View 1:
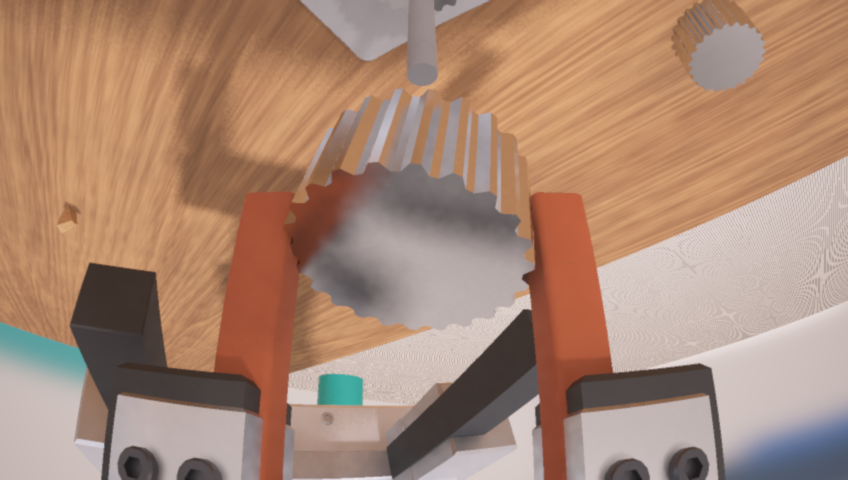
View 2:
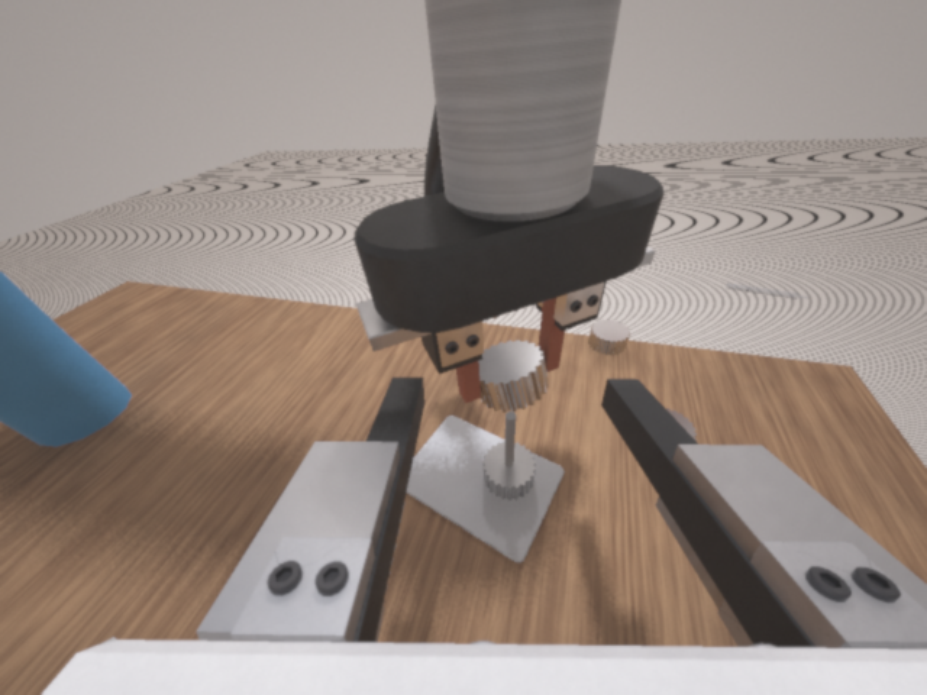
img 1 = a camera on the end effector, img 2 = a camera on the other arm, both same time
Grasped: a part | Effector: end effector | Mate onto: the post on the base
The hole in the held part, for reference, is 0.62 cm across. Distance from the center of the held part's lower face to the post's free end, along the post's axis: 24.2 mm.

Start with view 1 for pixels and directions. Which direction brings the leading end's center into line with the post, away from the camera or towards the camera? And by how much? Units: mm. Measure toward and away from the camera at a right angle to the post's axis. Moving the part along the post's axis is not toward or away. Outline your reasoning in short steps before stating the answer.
View 1: leading end at (421, 183), post at (422, 74)
View 2: leading end at (513, 387), post at (510, 415)
Let g be the gap along the axis, d the offset away from view 1's camera, and s the offset to the right in view 1
s ≈ -0.3 mm
In view 1 it looks 17.0 mm out along the axis: 0.64 g + 0.77 d = 17.0
In view 2 it looks 13.5 mm out along the axis: 0.62 g - 0.66 d + 0.42 s = 13.5
Solving: g = 24.1 mm, d = 2.0 mm
Answer: 2.0 mm towards
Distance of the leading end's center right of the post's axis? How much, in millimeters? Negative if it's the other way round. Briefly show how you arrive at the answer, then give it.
Leading end at (421, 183), post at (422, 74)
Gap along the axis ≈ 24.2 mm
Pushed straight on, it lands at (420, 82)
Its miss has a component of 1.8 px left
Scale that way ≈ 5.26 px/mm
Offset = 1.8 / 5.26 = 0.3 mm
Answer: -0.3
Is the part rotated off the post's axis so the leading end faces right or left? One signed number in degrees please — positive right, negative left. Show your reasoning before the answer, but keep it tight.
Leading end at (421, 183)
10 mm back along its center line: (412, 228)
If it were straight, that would be at (422, 238)
The difference has a component of 9.2 px left
At about 6.91 px/mm, that's 9.2 / 6.91 = 1.3 mm
Its back end leans asin(1.3 / 10) = 7° that way, so its leading end points right
Answer: 7
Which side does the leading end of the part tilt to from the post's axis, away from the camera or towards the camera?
away
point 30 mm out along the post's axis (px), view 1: (424, 207)
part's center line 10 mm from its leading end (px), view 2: (508, 371)
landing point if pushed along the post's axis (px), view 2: (512, 418)
